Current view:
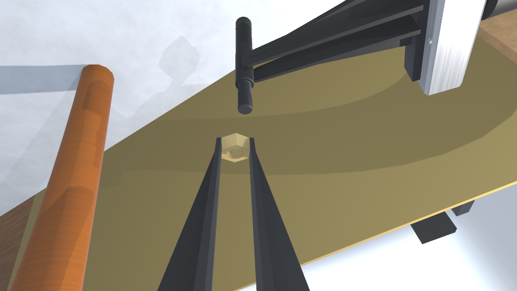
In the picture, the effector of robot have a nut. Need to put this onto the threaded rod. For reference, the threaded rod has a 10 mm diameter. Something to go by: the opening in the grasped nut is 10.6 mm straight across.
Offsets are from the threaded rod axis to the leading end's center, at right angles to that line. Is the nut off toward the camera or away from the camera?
toward the camera

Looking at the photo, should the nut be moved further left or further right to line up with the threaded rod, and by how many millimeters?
Further right, 6.5 mm

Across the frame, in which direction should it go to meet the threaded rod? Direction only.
right

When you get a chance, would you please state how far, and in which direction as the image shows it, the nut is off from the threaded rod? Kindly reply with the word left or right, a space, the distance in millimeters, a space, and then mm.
left 6.5 mm
